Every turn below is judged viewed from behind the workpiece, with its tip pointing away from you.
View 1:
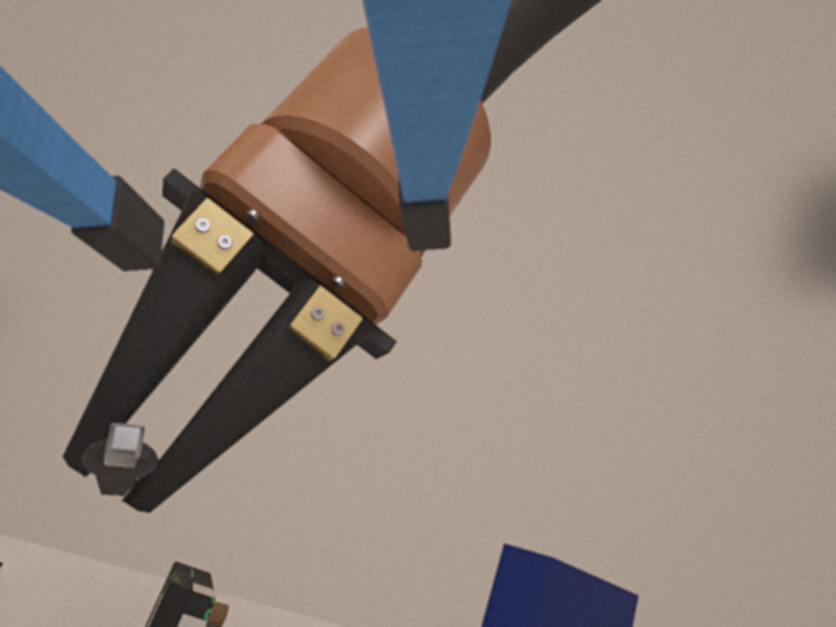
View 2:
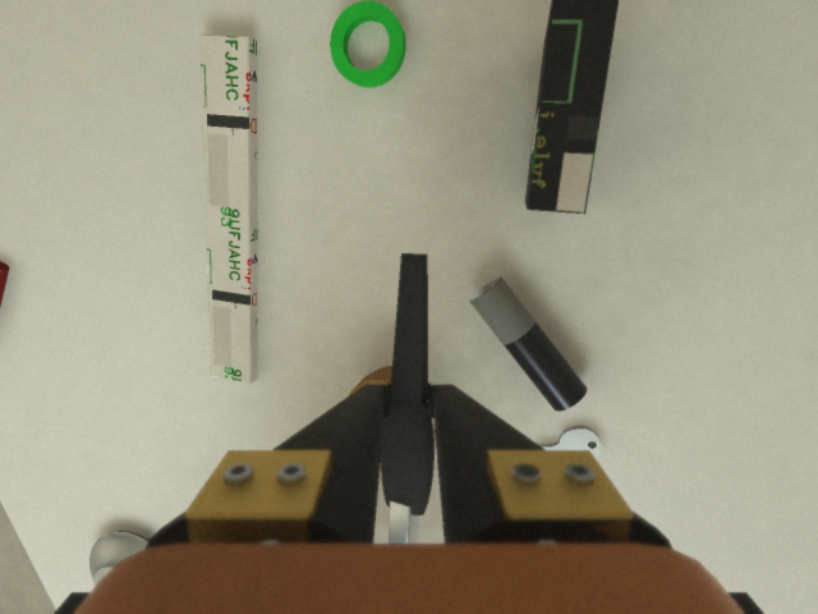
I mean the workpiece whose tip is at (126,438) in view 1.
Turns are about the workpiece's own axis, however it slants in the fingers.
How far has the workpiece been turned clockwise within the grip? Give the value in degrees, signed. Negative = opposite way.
28
